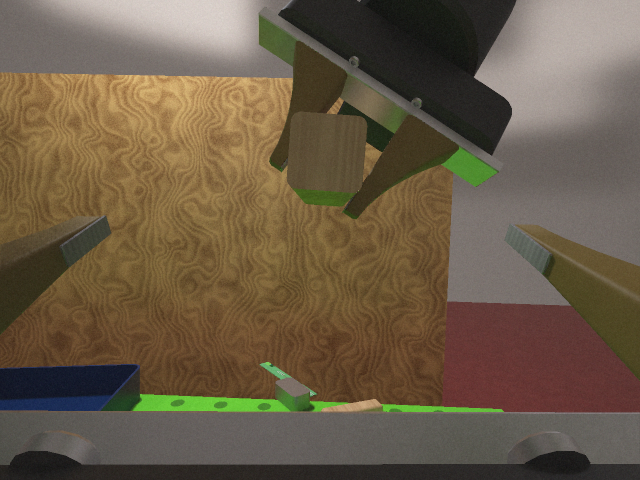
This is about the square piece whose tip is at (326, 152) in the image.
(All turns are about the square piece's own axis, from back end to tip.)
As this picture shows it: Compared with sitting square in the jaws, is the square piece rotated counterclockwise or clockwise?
Counterclockwise

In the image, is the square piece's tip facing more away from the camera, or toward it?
Toward

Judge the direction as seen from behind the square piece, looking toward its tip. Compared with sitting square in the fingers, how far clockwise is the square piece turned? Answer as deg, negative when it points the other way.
29

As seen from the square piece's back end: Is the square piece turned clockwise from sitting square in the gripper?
Yes
